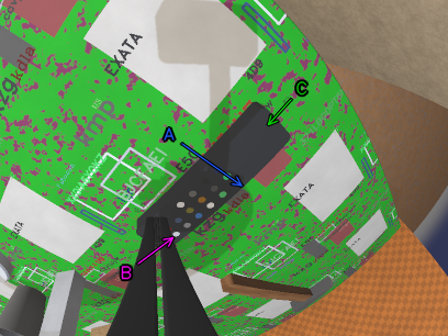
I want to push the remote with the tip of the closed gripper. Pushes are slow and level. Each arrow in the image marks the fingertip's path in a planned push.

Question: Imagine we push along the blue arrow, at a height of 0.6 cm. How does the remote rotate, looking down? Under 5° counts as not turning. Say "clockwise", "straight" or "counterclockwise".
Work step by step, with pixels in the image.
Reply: The push goes from [181, 143] to [241, 185].
In the image, it goes mostly right.
The center of mass is at [209, 185].
The push's line passes above the center of mass.
Pushing right, above the center of mass, turns it clockwise.
Answer: clockwise
